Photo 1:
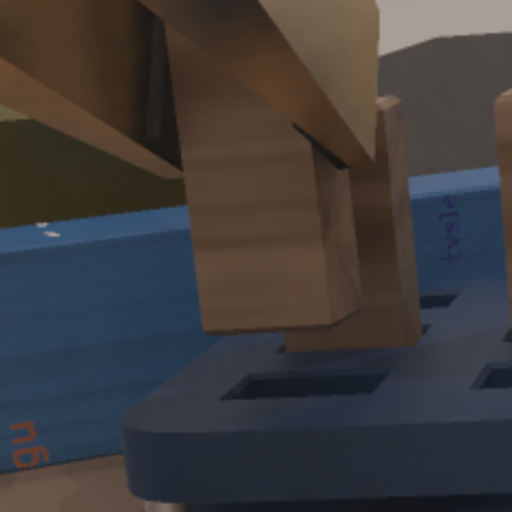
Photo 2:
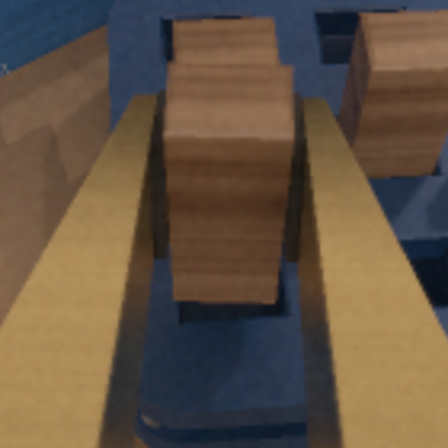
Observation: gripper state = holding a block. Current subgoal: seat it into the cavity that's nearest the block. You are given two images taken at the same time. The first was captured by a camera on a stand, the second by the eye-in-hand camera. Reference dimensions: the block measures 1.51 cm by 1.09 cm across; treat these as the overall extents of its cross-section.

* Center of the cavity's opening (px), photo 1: (308, 383)
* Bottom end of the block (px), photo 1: (285, 325)
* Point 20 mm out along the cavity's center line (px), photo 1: (290, 209)
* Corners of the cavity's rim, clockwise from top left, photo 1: (224, 398), (253, 374), (389, 367), (367, 392)
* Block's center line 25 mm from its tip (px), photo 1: (258, 102)
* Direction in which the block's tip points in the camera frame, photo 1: [0.10, 0.98, 0.18]
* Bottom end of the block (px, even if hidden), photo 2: (225, 271)
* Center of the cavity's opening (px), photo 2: (232, 281)
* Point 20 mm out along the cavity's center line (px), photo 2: (238, 219)
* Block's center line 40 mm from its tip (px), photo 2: (229, 116)
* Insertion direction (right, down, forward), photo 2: [-0.04, 0.53, 0.84]
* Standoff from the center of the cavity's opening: 7.2 mm
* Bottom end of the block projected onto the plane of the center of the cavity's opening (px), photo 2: (223, 292)
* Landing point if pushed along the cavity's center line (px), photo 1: (291, 387)

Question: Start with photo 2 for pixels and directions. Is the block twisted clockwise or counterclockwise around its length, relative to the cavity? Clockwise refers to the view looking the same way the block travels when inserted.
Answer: Clockwise

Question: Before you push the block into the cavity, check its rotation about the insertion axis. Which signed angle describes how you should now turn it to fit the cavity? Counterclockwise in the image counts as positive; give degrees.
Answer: +6°

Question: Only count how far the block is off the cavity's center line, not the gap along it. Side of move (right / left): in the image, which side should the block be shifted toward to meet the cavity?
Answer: Right

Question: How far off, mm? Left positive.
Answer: 1.2 mm

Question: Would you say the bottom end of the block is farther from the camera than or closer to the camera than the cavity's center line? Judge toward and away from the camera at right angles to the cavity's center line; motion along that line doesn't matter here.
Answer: Closer

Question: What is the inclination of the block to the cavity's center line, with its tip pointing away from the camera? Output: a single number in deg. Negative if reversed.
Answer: -1

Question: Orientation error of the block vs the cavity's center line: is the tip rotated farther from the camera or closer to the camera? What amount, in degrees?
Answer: Closer, 1 degree

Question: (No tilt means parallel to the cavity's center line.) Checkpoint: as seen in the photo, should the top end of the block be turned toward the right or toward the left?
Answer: right

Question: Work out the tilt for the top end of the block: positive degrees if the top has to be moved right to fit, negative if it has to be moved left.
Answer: +2°
